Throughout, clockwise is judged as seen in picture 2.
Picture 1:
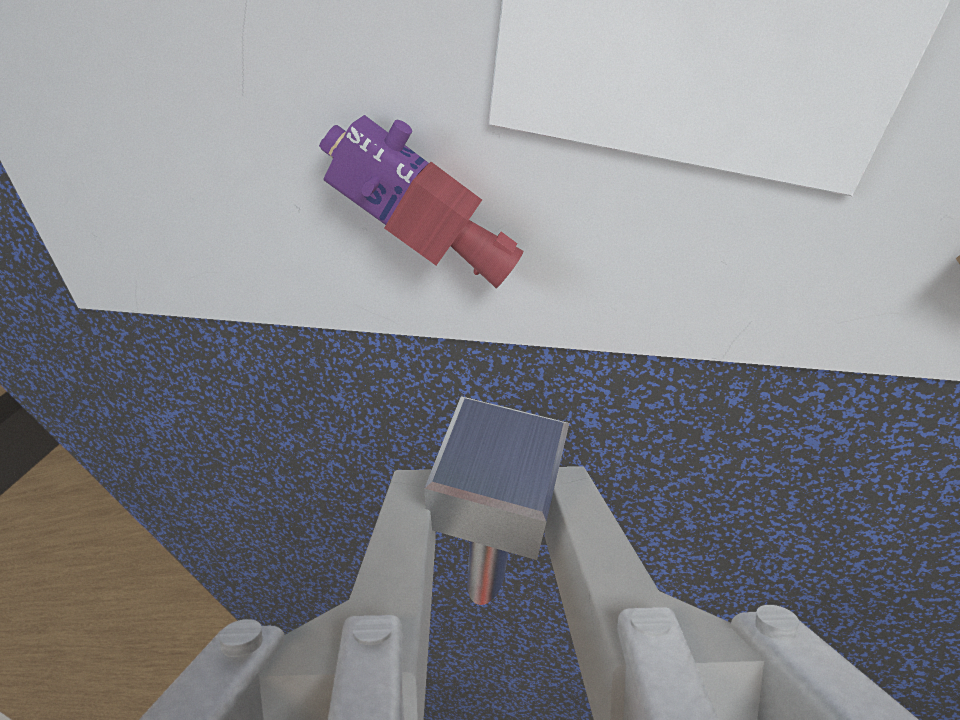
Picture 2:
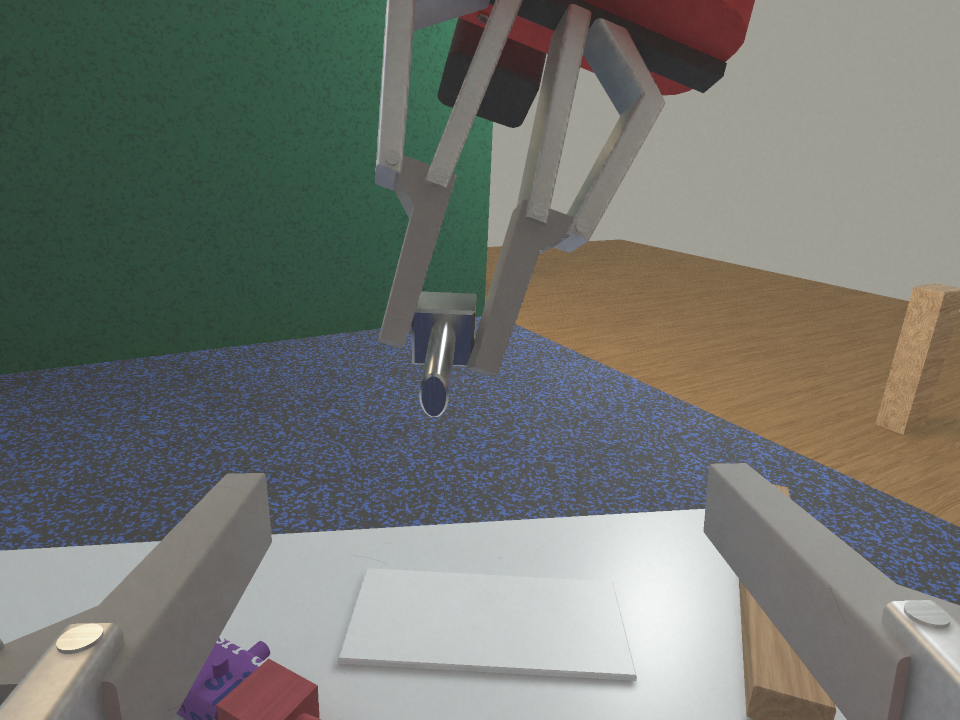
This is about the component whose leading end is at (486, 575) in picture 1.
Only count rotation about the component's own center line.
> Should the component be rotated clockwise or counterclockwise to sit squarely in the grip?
Clockwise
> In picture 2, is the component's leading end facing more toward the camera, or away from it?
Toward
